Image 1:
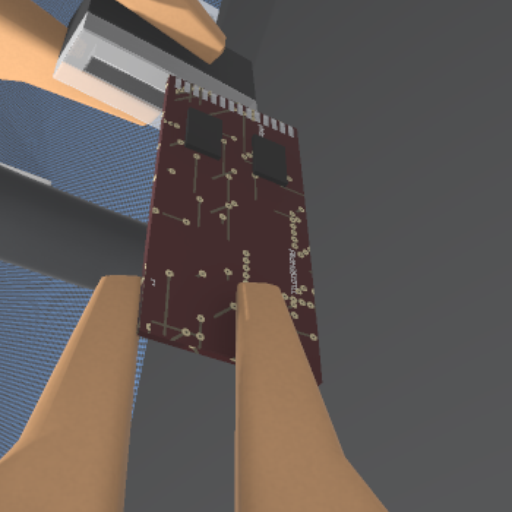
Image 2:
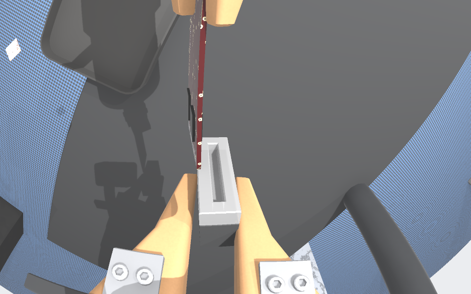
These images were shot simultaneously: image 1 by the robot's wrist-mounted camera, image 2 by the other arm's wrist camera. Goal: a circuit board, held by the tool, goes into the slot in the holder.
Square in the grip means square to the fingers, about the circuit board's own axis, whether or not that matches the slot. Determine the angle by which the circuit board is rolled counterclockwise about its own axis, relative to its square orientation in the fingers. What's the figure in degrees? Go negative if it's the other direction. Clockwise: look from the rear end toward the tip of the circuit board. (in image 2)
-23
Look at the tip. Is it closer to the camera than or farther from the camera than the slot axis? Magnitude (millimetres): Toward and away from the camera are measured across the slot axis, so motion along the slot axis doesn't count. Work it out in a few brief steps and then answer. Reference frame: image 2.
Image 2: tip at x=193, y=144, slot at x=215, y=168
Image 1: tip at x=233, y=104, slot at x=156, y=98
Let g be the gap along the axis, d the offset away from image 2's camera, and s the offset to the right in image 2
s ≈ -8.8 mm
In image 2 it looks 9.6 mm out along the axis: 0.73 g + 0.68 d + 0.04 s = 9.6
In image 1 it looks 15.9 mm across the axis (right is positive): 0.87 d - 0.5 s = 15.9
Solving: g = 1.3 mm, d = 13.2 mm
Answer: Farther, 13.2 mm
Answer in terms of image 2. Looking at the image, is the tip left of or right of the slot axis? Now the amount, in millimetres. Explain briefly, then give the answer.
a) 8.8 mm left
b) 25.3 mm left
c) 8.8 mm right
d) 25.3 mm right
Tip at x=193, y=144, slot at x=215, y=168
Gap along the axis ≈ 1.2 mm
Pushed straight in, it lands at x=193, y=147
Its miss has a component of 21.7 px left
Scale that way ≈ 2.47 px/mm
Offset = 21.7 / 2.47 = 8.8 mm
Answer: a
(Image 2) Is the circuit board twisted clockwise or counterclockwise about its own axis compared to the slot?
Counterclockwise
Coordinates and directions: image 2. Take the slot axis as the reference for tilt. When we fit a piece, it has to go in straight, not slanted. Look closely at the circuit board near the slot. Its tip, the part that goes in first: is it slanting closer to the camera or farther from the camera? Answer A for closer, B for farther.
B
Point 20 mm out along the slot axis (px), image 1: x=152, y=160
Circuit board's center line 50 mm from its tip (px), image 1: x=233, y=288
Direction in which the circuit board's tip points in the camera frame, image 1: [0.00, -0.71, 0.70]
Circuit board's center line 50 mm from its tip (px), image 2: x=196, y=23
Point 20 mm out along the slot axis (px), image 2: x=217, y=124
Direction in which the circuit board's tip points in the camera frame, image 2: [-0.11, 0.76, 0.64]
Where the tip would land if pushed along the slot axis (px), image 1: x=233, y=100
